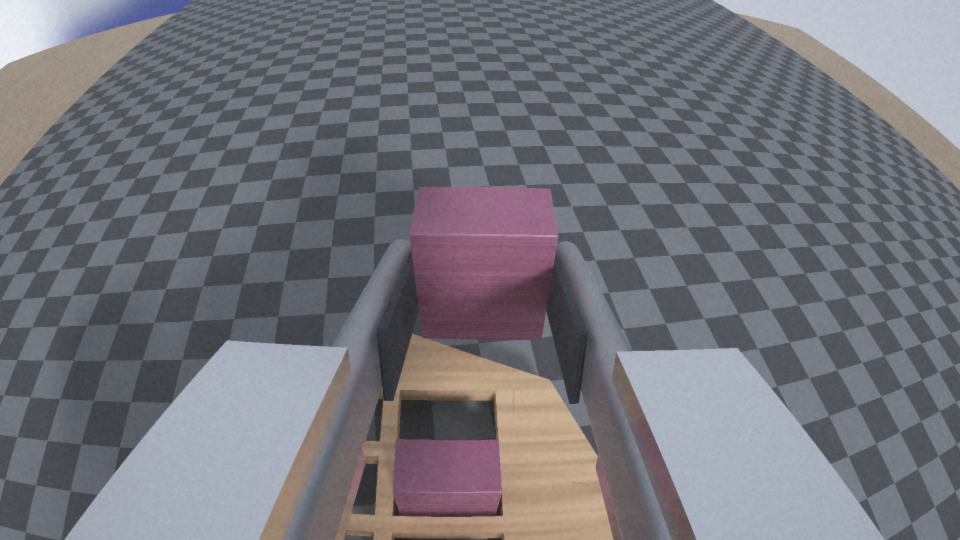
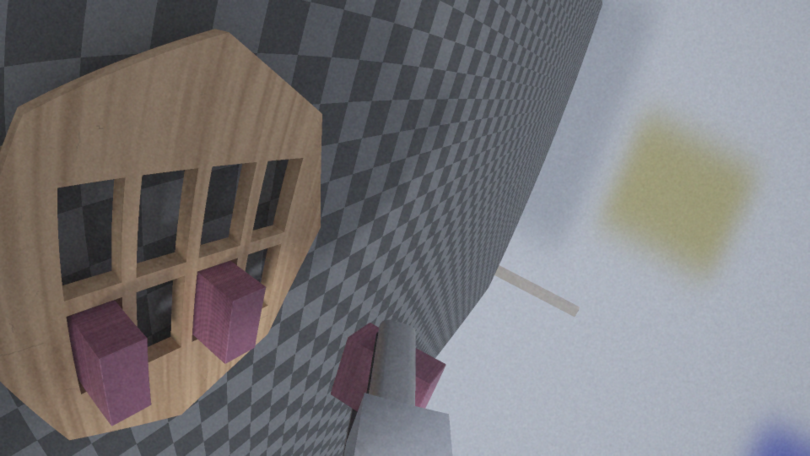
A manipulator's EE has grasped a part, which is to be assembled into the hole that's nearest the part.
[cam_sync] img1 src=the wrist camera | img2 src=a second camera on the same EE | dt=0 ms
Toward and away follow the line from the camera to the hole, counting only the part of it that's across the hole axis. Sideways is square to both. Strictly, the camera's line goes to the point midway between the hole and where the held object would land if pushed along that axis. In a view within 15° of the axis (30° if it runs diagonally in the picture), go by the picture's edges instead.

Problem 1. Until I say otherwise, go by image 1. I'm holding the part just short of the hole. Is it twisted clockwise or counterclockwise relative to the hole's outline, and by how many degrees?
Clockwise, 3 degrees.
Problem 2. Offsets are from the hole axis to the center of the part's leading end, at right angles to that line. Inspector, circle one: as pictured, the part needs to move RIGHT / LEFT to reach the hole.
Left
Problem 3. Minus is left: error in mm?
8 mm
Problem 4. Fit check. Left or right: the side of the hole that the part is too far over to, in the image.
Right
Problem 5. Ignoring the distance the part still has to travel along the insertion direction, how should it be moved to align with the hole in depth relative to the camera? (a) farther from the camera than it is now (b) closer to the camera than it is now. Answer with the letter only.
b
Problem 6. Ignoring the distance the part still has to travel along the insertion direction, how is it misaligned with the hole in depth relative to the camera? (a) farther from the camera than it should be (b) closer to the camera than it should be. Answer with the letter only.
a
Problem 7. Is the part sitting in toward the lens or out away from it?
out
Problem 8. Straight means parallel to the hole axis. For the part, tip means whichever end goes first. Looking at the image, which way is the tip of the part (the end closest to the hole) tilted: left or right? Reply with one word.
right
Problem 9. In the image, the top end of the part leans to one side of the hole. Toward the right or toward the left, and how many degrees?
Toward the left, 3°
